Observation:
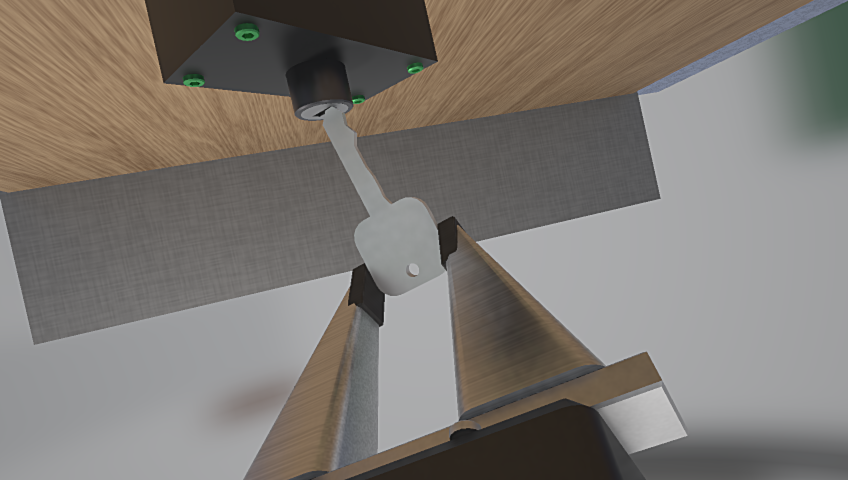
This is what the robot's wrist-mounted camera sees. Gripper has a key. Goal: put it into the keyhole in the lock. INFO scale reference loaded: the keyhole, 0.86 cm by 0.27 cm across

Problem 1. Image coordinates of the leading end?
(330, 109)
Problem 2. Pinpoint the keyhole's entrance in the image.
(324, 111)
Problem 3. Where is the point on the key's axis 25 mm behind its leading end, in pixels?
(370, 185)
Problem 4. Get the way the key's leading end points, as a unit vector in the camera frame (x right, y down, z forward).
[-0.46, -0.89, 0.02]
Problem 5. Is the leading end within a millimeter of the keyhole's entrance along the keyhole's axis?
Yes
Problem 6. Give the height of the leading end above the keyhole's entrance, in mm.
0.5 mm
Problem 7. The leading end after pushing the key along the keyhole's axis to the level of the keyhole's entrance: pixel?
(330, 107)
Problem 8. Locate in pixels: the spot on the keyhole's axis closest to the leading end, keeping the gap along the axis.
(325, 113)
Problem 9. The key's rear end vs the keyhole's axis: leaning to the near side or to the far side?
Near side
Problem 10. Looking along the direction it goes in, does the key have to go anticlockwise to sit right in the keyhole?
Yes
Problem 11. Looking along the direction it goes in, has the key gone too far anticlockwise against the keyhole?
No
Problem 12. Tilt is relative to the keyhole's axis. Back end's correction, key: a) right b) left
b
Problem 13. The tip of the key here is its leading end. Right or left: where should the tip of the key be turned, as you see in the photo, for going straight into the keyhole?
right
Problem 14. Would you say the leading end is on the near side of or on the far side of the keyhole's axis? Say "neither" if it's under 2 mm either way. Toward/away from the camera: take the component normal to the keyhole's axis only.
Near side
